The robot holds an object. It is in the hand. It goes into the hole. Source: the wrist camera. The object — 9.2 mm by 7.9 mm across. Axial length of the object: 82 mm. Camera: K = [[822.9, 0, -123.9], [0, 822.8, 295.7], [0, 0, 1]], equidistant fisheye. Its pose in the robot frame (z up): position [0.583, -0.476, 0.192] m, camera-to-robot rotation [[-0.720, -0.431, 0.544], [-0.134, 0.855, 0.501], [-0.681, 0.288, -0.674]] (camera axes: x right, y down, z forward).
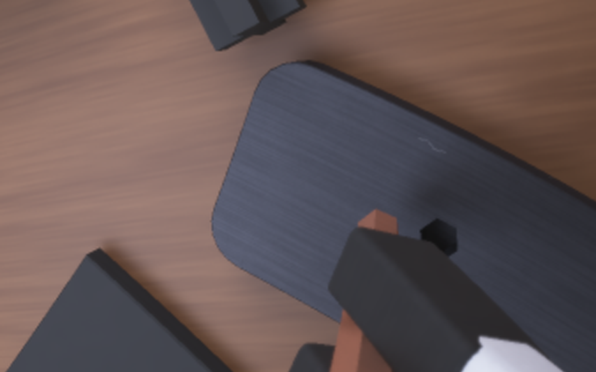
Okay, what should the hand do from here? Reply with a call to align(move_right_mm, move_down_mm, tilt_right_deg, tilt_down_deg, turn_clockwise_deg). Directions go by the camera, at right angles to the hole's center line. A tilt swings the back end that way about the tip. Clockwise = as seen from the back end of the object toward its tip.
align(11.8, 2.6, -9, -2, 1)

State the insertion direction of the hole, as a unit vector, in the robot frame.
[0.00, 0.00, -1.00]

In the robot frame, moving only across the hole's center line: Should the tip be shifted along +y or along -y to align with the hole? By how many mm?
0.4 mm +y

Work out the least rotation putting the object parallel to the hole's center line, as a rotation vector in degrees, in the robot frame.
[0, 9, 0]

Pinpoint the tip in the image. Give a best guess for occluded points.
[378, 230]

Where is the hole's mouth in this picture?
[438, 240]

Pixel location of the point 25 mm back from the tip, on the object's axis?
[375, 273]

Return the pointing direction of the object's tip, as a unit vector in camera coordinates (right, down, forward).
[0.56, -0.35, 0.75]

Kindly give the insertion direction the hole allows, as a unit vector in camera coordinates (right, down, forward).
[0.68, -0.29, 0.67]

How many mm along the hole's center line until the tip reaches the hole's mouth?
Hard to tell when looking along the axis: roughly 10 to 30 mm. A side view would help.

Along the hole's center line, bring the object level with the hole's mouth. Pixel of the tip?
[390, 214]

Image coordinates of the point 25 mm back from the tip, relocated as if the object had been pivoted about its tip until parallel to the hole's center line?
[355, 263]
